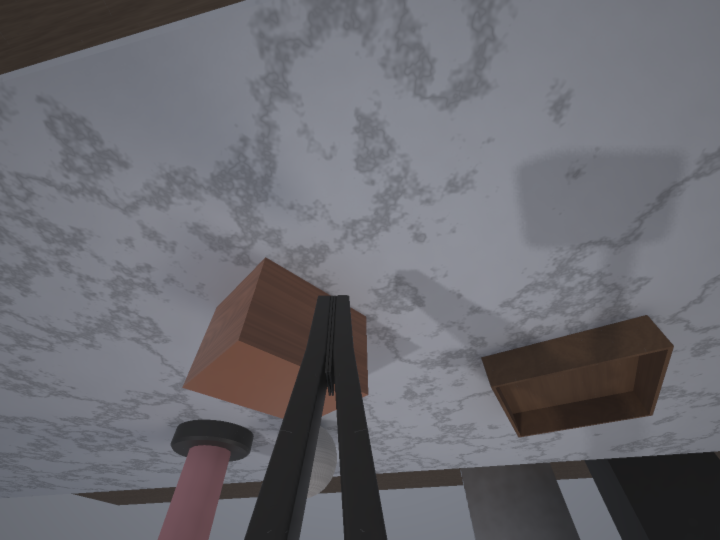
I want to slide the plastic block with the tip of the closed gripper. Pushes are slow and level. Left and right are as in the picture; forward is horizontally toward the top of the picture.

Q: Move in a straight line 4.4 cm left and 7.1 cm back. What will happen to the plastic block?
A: It slides, and turns counterclockwise by about 20° (seen from above).

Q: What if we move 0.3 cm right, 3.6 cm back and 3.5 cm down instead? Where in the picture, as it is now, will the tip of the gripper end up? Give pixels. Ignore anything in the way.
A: [345, 301]
